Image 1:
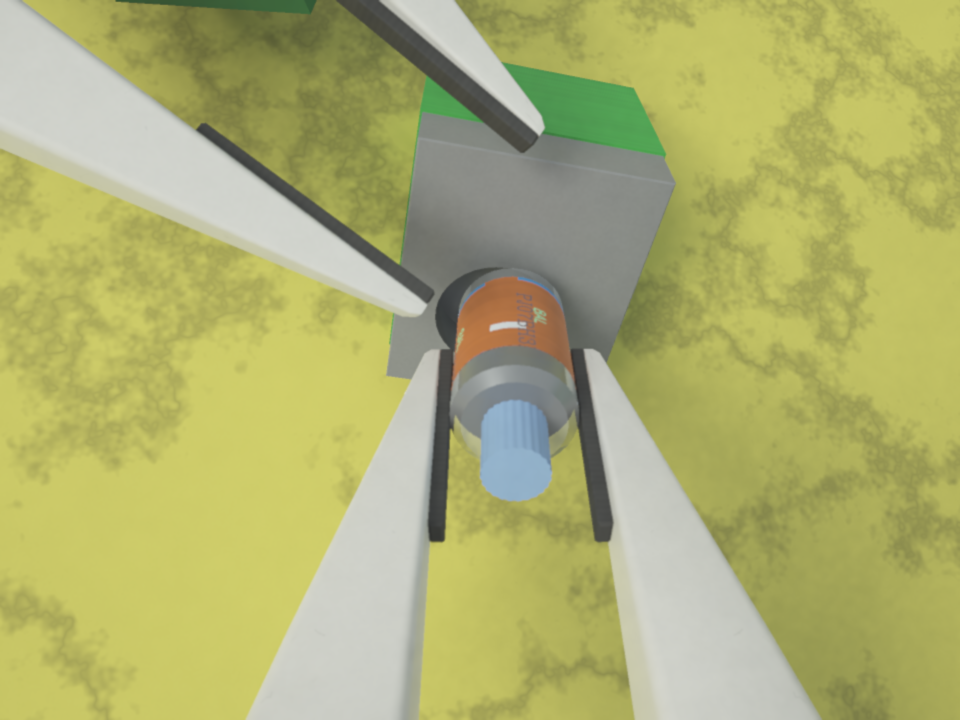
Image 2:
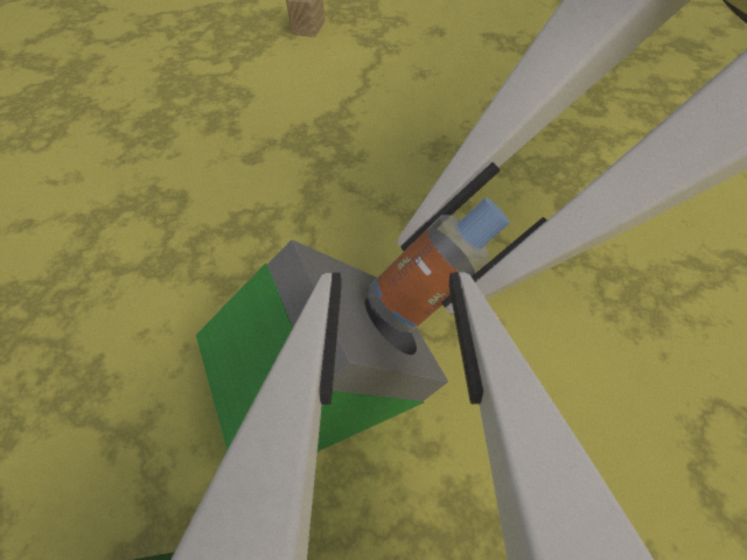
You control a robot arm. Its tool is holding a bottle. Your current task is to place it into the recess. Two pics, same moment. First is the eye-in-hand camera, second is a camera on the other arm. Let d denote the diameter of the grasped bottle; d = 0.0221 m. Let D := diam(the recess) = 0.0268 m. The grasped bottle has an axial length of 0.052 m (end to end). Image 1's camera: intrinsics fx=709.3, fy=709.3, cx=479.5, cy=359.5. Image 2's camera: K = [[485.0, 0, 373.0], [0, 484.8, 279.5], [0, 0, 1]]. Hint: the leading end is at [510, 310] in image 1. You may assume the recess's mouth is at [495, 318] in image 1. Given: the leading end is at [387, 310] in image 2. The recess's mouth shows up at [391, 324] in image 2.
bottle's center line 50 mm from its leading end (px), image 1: [515, 468]
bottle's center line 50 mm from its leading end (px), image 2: [493, 213]
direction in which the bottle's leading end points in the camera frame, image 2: [-0.65, 0.63, 0.41]
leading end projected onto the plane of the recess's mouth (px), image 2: [380, 317]
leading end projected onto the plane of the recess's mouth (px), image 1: [510, 301]
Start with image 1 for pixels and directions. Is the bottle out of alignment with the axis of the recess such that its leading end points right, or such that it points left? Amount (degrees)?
right, 1°
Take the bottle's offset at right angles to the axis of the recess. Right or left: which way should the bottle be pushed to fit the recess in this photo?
It should be pushed to the left.
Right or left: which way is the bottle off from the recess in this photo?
It's off to the right.
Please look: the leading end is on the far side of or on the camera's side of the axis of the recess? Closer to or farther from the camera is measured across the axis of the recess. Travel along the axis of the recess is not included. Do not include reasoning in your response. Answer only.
camera's side
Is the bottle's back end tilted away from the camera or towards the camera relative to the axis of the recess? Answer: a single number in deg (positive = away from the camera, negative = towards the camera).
-6
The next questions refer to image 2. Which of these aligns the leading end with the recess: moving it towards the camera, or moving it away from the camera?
away
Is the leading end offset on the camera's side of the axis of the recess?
yes
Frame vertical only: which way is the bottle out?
Toward the top
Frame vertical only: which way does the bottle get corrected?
Toward the bottom
